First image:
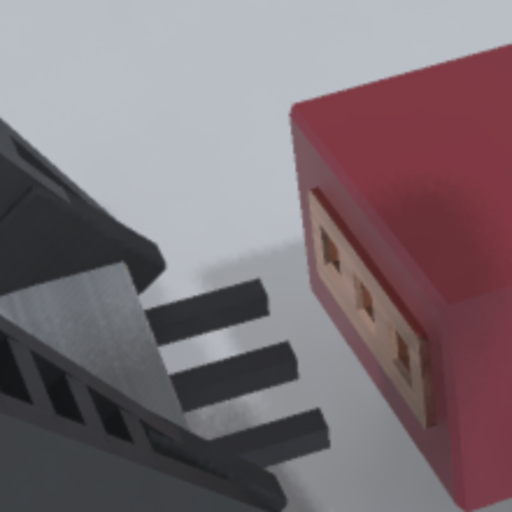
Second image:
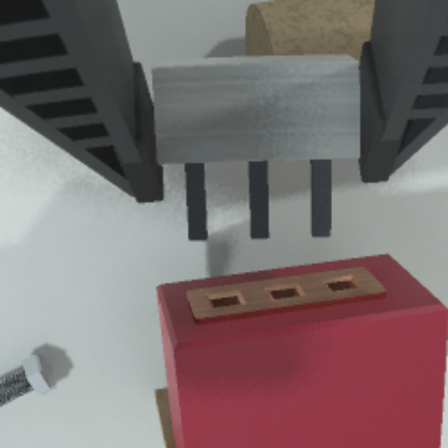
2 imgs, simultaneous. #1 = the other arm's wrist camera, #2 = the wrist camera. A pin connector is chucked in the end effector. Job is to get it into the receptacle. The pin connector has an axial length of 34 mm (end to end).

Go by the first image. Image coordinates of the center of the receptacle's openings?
(364, 303)
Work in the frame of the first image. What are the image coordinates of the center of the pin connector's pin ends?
(293, 359)
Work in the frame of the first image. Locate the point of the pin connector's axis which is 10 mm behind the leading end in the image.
(217, 381)
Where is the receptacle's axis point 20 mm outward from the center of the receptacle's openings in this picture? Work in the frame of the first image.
(217, 349)
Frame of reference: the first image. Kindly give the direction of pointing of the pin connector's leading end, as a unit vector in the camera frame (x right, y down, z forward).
[0.94, -0.23, 0.26]
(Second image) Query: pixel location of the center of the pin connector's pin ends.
(259, 236)
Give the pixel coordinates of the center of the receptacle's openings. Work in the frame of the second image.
(284, 291)
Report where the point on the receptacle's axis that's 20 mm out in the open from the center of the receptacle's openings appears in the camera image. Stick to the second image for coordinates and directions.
(280, 194)
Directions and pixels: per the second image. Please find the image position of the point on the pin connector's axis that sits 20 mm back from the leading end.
(257, 135)
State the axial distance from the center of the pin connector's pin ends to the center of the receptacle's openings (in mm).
11.4
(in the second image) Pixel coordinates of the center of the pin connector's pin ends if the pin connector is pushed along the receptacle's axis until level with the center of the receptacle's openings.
(262, 289)
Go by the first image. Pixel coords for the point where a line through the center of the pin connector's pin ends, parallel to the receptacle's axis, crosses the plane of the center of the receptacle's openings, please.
(377, 333)
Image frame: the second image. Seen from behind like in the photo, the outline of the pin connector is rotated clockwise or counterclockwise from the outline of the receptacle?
clockwise
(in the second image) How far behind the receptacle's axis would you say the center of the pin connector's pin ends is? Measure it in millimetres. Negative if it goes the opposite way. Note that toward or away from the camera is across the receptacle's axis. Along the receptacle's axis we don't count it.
+1.2
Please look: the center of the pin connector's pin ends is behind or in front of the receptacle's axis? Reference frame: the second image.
Behind
